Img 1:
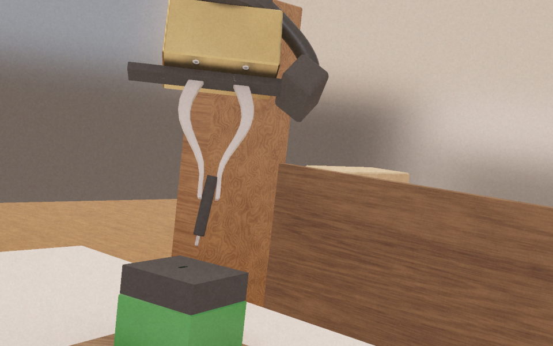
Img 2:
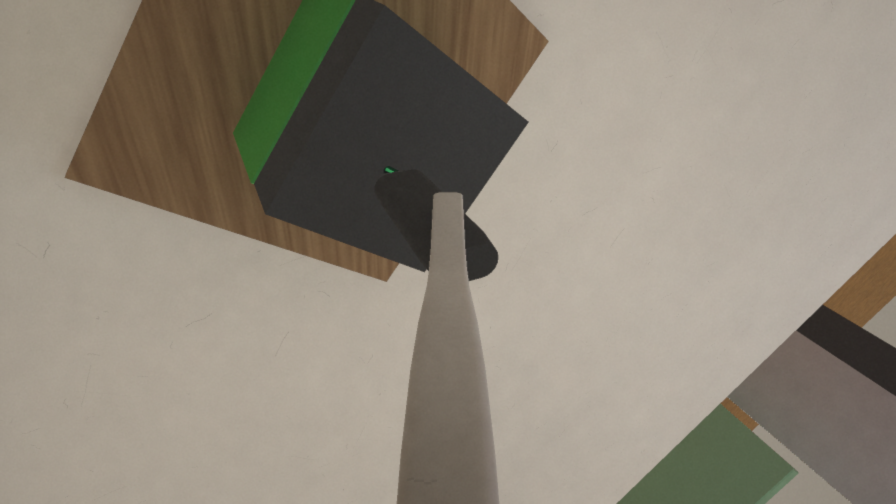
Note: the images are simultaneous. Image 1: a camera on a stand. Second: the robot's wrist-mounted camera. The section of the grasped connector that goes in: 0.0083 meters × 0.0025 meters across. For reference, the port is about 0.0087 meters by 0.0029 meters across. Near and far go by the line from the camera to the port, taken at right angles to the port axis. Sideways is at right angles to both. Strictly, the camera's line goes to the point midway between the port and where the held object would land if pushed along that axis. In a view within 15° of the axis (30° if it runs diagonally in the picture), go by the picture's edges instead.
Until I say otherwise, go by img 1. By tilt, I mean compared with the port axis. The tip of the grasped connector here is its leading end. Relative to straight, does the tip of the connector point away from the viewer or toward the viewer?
toward
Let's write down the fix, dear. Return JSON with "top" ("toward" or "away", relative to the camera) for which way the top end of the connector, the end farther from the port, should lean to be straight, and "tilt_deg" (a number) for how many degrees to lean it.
{"top": "toward", "tilt_deg": 5.3}
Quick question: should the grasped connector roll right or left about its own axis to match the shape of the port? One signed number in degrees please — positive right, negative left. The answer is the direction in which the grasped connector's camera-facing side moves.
-38.7
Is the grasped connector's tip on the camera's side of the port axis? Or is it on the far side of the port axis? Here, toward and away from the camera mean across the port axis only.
far side
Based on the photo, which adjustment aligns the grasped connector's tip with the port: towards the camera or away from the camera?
towards
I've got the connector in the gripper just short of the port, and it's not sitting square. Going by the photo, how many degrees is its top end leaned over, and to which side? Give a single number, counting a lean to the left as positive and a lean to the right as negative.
-7.3°
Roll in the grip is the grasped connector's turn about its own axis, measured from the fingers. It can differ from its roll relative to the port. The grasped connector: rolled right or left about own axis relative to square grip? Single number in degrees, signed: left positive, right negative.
-0.4
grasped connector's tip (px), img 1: (196, 245)
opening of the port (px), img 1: (183, 267)
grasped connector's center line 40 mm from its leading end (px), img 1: (210, 186)
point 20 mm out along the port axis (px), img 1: (186, 236)
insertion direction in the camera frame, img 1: [-0.11, 0.99, 0.08]
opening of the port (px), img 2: (396, 174)
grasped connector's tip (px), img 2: (392, 176)
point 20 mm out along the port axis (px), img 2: (425, 207)
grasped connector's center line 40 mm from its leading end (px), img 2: (452, 246)
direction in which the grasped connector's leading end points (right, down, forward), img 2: [-0.36, -0.44, 0.82]
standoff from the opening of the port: 13.9 mm
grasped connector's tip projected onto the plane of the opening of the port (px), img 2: (373, 155)
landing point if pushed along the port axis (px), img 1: (194, 266)
